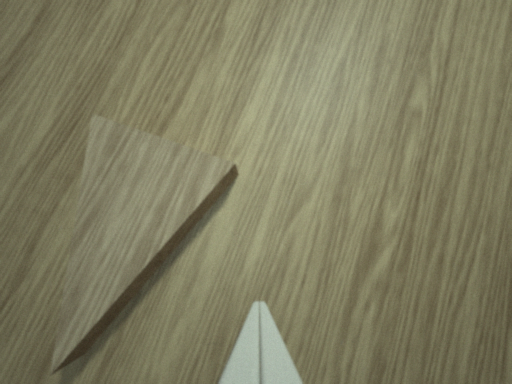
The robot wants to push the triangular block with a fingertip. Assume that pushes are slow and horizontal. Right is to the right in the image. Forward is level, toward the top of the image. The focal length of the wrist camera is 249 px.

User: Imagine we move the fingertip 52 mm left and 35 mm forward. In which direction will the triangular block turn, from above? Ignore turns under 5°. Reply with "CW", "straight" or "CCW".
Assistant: straight

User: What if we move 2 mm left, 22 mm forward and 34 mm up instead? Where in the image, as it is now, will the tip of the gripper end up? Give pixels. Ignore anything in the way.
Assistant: (253, 256)

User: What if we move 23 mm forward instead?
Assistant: (259, 248)

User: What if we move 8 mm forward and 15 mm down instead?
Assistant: (259, 280)
